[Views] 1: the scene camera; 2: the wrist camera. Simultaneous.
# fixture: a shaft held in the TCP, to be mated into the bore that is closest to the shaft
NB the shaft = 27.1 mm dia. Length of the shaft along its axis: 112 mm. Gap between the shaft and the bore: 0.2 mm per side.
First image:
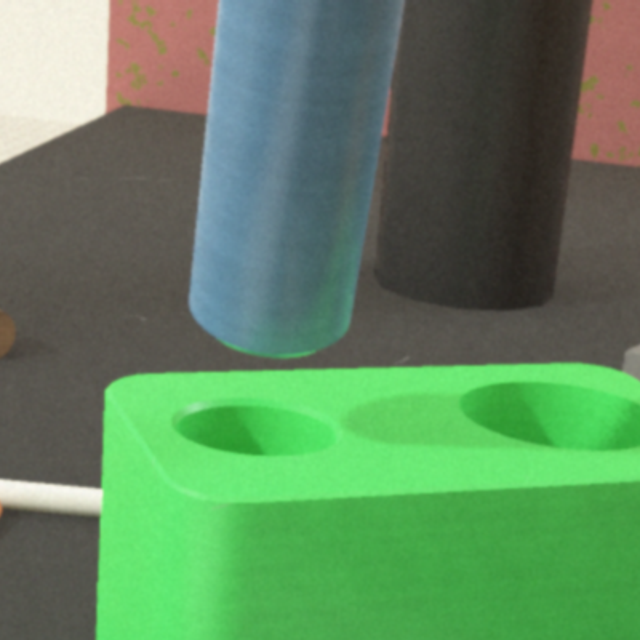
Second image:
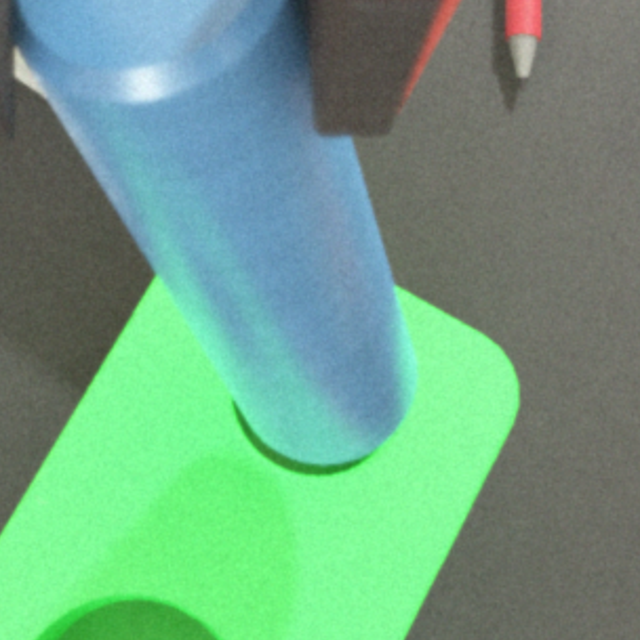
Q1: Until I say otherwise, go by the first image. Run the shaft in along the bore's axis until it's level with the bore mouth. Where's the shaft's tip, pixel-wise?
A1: [261, 424]
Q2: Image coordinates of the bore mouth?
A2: [257, 425]
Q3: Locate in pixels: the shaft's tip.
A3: [268, 318]
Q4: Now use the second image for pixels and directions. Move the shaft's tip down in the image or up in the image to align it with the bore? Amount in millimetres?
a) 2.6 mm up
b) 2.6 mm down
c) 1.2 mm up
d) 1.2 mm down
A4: c
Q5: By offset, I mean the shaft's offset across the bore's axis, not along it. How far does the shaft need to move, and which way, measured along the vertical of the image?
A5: 1.2 mm toward the top
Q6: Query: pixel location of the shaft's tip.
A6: [327, 379]
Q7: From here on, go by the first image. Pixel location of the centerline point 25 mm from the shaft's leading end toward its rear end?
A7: [286, 187]
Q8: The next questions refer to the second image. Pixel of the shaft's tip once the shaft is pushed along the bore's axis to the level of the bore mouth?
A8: [316, 396]
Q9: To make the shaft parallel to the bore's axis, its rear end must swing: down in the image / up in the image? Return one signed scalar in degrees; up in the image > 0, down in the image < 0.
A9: -11.0
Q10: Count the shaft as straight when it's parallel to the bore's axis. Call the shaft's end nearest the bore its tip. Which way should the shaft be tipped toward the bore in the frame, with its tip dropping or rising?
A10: rising
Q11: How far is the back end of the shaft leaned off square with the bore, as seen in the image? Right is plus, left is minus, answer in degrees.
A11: -13.4°
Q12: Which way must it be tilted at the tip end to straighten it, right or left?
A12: left
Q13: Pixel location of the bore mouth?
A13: [315, 389]
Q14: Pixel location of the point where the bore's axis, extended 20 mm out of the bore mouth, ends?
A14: [326, 370]
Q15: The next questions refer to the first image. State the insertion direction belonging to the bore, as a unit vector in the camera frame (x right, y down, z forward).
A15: [-0.10, 0.93, 0.35]
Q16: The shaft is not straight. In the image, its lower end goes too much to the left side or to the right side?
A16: left
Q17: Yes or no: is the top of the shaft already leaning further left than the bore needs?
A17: no
